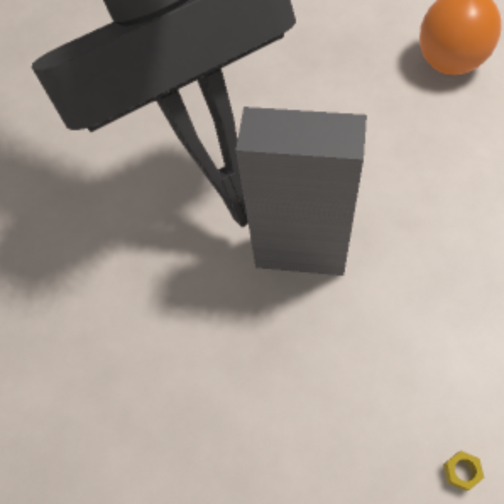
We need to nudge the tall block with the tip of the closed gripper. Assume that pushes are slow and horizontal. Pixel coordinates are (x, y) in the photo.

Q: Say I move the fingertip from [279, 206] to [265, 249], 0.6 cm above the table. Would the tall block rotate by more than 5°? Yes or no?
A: Yes
